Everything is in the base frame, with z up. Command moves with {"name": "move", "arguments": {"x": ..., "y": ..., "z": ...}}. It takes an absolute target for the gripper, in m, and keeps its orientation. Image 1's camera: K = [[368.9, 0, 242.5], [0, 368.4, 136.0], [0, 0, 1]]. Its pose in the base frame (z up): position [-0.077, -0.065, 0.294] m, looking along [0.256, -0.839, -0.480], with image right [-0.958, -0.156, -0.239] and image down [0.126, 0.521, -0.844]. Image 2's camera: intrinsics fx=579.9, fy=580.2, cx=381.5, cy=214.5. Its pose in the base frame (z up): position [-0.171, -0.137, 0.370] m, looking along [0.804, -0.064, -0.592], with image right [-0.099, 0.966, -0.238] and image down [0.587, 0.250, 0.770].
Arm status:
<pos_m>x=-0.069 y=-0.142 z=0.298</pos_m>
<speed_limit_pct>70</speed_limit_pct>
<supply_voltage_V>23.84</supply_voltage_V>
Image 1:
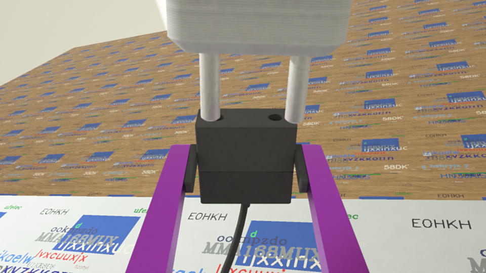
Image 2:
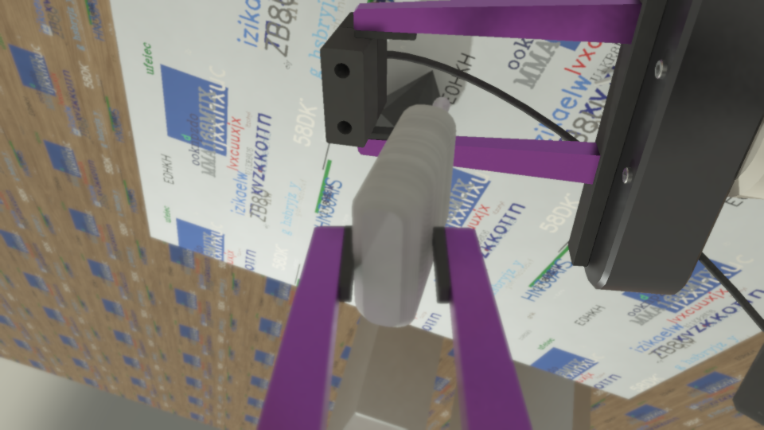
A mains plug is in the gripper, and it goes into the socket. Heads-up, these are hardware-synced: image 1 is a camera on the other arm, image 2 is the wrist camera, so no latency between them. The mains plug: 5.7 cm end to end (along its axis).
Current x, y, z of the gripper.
x=-0.069 y=-0.142 z=0.298
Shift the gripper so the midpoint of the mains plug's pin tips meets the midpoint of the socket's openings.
{"name": "move", "arguments": {"x": -0.059, "y": -0.173, "z": 0.283}}
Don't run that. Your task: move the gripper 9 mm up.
{"name": "move", "arguments": {"x": -0.069, "y": -0.142, "z": 0.307}}
